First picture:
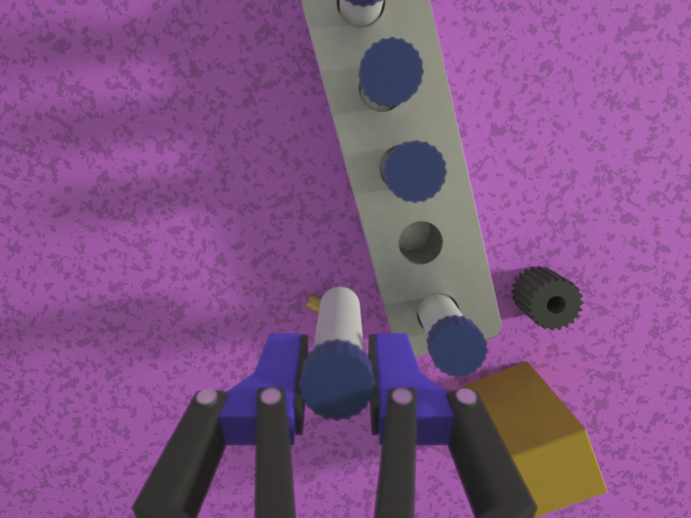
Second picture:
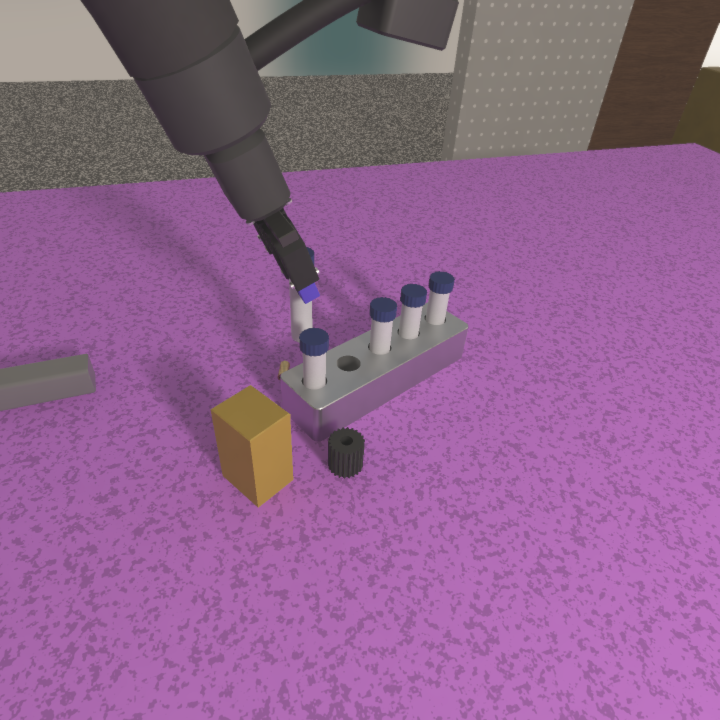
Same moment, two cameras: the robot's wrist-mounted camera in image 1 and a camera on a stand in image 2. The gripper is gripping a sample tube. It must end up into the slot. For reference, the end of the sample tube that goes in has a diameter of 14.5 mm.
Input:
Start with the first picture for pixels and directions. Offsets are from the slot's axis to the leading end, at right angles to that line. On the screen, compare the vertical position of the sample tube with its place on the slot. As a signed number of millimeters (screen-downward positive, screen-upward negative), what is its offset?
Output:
+22 mm
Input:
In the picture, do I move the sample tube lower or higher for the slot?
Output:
Move it higher in the picture.
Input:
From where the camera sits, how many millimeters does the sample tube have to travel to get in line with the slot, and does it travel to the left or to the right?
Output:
30 mm, to the right
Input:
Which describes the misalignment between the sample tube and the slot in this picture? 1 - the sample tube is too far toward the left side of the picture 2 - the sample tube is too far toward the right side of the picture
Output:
1
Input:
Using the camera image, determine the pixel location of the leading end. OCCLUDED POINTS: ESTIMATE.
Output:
(339, 304)
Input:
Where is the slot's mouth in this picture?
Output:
(420, 243)
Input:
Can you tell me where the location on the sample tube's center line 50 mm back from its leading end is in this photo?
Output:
(337, 361)
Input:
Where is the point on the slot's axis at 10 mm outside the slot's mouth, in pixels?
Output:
(424, 248)
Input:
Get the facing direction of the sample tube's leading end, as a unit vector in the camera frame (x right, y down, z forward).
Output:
[0.00, -0.21, 0.98]
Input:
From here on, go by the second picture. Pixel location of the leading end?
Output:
(301, 336)
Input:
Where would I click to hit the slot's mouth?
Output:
(348, 363)
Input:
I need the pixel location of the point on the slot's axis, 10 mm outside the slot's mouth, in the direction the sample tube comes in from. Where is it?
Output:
(349, 351)
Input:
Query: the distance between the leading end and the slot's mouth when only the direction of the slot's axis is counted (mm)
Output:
7 mm
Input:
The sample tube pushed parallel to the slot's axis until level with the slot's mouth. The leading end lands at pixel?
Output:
(302, 345)
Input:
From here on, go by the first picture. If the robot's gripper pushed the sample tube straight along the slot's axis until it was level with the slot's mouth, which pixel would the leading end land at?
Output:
(340, 299)
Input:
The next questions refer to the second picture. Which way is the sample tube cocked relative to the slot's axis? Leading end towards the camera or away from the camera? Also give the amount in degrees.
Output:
0°
